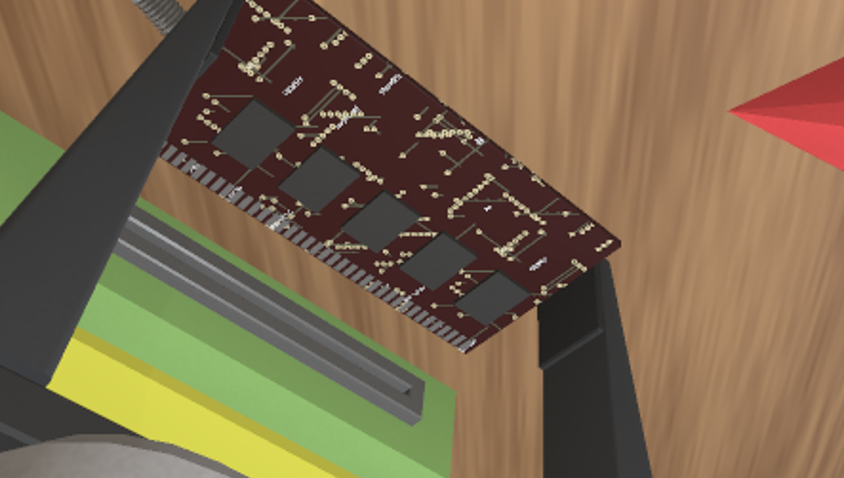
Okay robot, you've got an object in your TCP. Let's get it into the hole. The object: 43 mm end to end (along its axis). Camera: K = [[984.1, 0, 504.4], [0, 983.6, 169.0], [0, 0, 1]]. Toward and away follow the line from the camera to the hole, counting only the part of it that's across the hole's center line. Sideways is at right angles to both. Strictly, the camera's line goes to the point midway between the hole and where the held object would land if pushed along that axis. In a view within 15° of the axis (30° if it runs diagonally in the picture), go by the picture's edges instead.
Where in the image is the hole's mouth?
(256, 298)
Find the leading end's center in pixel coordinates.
(310, 252)
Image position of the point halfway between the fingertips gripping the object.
(410, 152)
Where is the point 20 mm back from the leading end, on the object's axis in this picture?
(378, 194)
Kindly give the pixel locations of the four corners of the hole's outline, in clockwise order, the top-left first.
(81, 188), (406, 384), (405, 392), (77, 196)
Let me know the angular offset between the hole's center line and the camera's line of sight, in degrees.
47
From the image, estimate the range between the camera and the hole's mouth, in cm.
20.2 cm
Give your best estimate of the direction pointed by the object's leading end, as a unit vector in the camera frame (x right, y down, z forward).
[-0.70, 0.55, 0.46]
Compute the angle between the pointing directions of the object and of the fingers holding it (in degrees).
90
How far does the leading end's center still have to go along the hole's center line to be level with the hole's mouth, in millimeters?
17.8 mm
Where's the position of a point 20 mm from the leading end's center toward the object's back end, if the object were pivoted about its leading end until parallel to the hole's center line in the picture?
(378, 194)
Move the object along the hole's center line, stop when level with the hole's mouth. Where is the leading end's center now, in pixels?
(256, 298)
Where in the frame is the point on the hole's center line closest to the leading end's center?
(310, 252)
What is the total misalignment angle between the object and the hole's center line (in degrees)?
0
